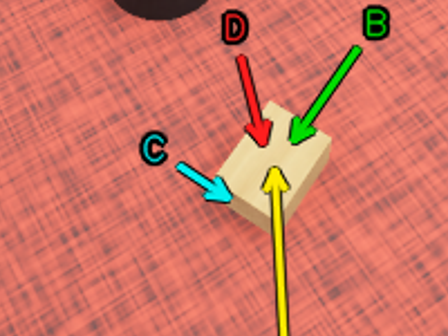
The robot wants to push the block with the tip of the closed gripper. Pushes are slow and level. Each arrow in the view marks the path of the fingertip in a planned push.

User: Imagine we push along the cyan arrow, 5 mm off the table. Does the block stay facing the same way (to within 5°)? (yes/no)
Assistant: no
